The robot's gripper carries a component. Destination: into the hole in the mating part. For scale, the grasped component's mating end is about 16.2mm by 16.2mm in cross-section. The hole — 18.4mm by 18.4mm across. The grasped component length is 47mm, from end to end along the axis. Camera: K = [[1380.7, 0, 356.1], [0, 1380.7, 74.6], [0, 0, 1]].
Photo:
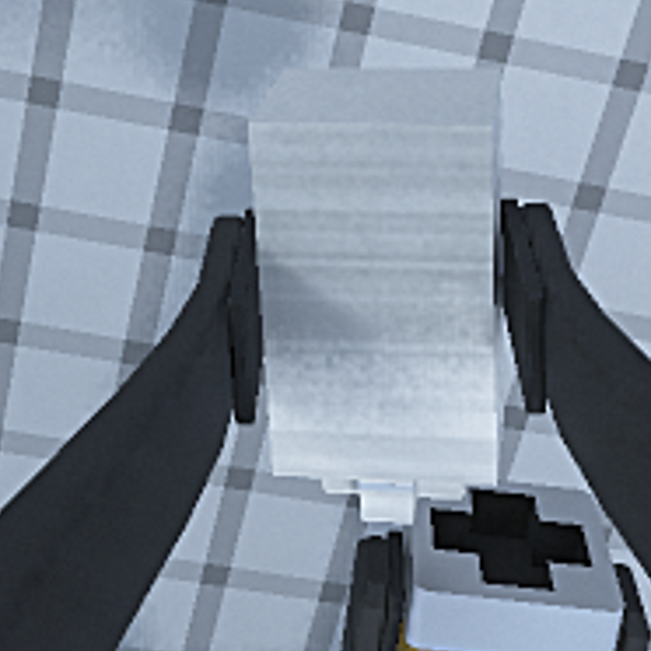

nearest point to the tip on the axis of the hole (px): [517, 493]

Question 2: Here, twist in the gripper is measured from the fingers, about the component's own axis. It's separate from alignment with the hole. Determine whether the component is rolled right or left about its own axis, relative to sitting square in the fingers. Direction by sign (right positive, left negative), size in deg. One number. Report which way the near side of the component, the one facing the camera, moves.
-8
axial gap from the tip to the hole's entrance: 6 mm

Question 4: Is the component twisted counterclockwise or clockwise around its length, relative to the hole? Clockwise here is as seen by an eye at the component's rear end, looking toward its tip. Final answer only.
clockwise

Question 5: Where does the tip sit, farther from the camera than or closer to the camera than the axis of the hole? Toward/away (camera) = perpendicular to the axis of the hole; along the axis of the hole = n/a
closer

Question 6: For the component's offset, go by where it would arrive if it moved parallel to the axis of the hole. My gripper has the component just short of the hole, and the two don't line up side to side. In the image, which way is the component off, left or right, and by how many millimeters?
Left, 14 mm

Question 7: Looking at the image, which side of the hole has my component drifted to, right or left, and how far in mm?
Left, 14 mm

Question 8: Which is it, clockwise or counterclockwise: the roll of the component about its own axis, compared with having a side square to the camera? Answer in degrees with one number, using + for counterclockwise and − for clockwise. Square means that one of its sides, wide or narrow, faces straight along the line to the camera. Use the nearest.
-8
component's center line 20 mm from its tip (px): [390, 325]
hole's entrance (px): [509, 536]
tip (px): [396, 482]
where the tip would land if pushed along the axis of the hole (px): [389, 525]

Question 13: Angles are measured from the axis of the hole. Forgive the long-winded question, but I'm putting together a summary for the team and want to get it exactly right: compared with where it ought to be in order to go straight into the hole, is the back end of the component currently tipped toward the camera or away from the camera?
Toward

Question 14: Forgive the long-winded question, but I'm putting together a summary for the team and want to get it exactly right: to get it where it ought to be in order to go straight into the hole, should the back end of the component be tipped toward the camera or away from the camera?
Away
